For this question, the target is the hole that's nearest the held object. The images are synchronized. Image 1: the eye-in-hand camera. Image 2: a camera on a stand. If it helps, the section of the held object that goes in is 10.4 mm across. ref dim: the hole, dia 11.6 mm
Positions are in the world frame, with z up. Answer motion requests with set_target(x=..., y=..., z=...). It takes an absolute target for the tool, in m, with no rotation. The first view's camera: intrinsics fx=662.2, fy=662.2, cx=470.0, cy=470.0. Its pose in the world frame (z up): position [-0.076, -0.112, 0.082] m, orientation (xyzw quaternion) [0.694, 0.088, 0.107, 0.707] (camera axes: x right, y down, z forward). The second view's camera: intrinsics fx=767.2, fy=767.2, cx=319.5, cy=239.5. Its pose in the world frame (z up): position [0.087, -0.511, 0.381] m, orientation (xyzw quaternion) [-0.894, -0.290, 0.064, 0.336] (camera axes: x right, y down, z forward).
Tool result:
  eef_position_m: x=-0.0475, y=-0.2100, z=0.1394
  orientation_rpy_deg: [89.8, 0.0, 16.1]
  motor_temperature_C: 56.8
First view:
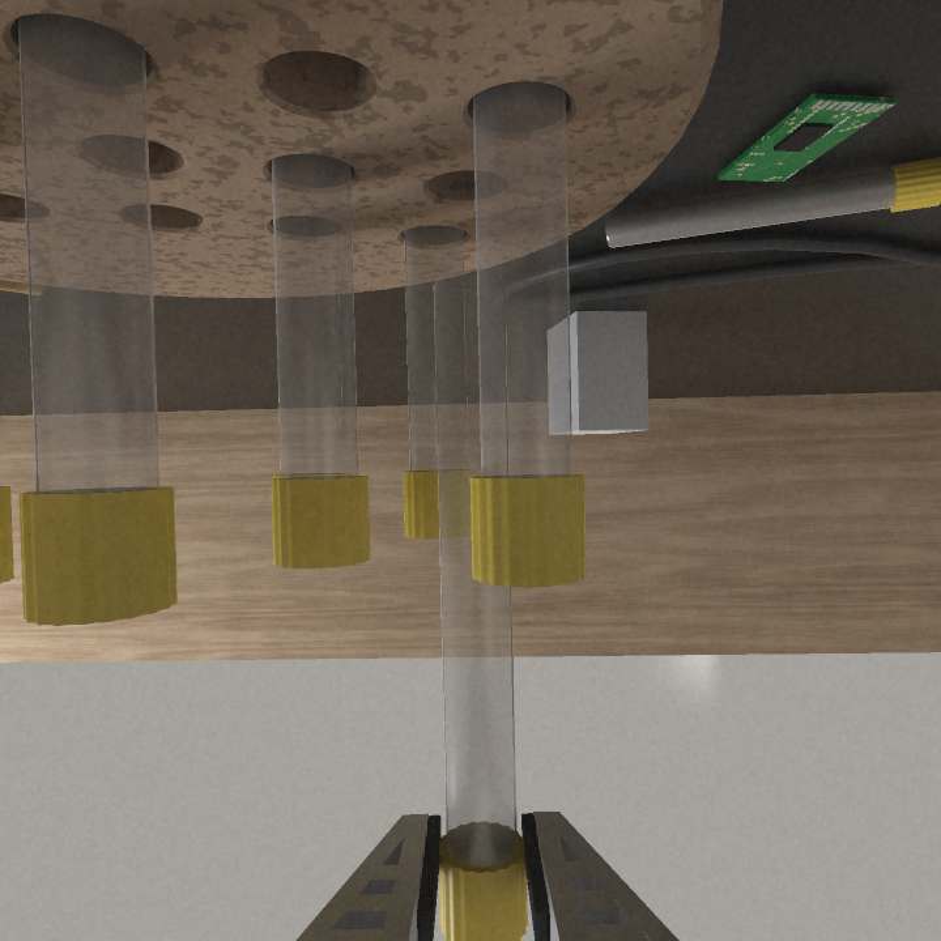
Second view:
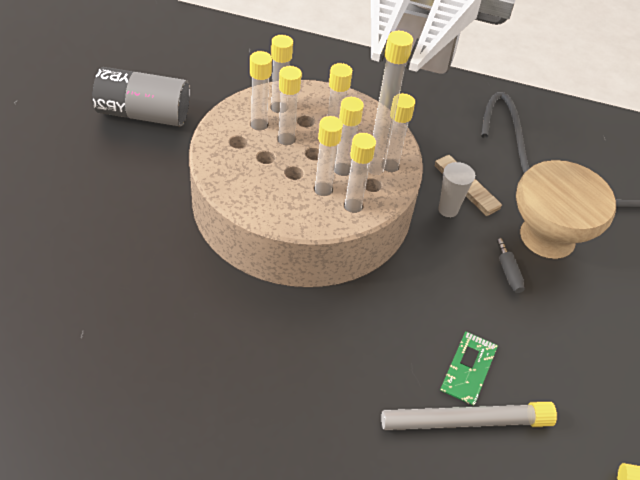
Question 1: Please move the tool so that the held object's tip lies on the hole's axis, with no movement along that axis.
set_target(x=-0.0475, y=-0.2101, z=0.1394)

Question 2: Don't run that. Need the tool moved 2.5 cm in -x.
set_target(x=-0.0725, y=-0.2100, z=0.1394)

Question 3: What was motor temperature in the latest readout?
56.8 C
